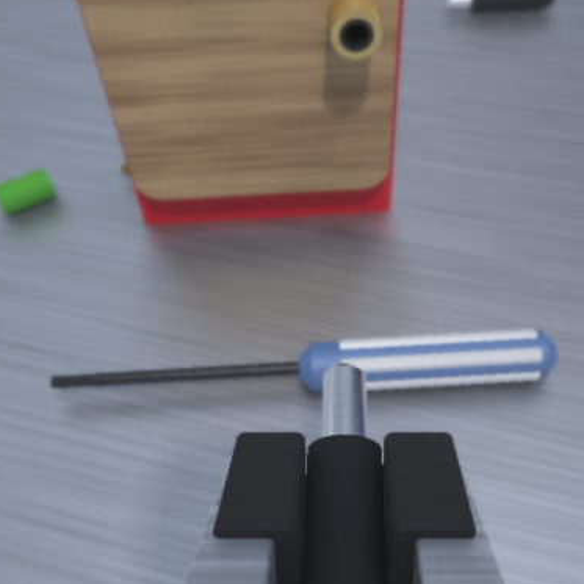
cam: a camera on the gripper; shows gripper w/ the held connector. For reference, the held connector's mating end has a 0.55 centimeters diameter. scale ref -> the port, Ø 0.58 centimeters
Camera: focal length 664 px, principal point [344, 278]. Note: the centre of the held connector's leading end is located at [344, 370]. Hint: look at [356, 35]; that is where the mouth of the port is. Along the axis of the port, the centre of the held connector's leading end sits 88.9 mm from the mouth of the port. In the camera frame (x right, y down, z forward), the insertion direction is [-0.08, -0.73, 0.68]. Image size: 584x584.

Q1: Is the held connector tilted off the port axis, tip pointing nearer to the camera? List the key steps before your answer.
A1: If it were straight, the held connector would be seen about 55° from end-on
It's seen about 60° from end-on
Its tail end leans 60 - 55 = 5° further from the camera, so its tip points nearer to the camera
Final answer: yes
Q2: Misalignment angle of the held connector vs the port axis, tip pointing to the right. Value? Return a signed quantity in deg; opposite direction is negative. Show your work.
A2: Tip at [344, 370]
20 mm back along its center line: [344, 526]
If it were straight, that would be at [359, 520]
The difference has a component of 16.2 px to the left
At about 8.96 px/mm, that's 16.2 / 8.96 = 1.8 mm
Its tail end leans asin(1.8 / 20) = 5° that way, so its tip points to the right
Final answer: 5
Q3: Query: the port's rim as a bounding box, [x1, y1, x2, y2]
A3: [343, 23, 369, 47]
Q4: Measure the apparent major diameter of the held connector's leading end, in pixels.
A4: 29
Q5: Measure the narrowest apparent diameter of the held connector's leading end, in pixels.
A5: 15
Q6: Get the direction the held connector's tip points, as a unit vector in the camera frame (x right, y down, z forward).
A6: [0.00, -0.79, 0.61]
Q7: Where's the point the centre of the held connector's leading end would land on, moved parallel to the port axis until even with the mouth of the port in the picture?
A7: [312, 38]
